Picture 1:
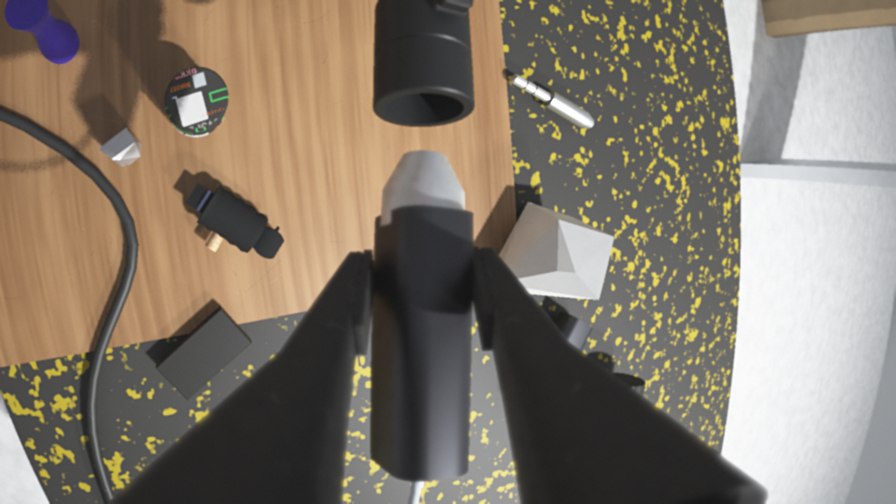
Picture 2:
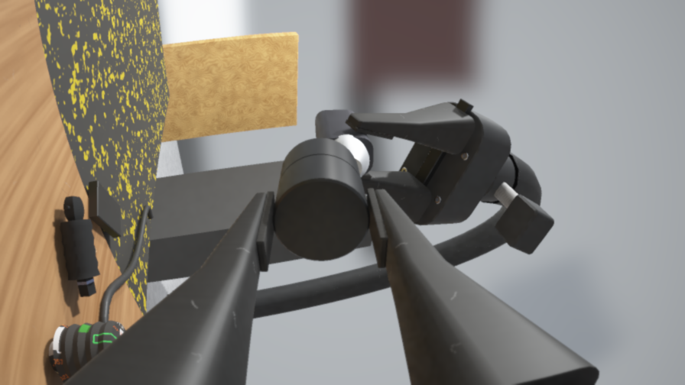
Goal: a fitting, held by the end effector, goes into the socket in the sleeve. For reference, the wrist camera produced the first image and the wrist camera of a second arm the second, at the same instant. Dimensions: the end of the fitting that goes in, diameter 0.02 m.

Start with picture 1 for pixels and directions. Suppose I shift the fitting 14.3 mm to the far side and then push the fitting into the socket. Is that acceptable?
No. Swing the fitting's tail end 3° right, pivoting on its tip. Then make that move, and guide it straight in.
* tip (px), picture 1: (424, 156)
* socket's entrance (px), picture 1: (423, 109)
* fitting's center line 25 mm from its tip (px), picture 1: (421, 257)
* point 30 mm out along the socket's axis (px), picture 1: (426, 212)
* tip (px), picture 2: (349, 168)
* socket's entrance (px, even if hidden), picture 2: (320, 174)
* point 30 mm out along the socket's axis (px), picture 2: (319, 146)
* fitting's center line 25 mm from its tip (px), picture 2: (344, 150)
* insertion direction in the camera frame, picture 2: [0.06, 0.46, -0.89]
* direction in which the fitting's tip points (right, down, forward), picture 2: [0.09, 0.42, -0.90]
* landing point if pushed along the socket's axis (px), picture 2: (353, 188)
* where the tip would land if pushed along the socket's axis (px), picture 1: (422, 88)
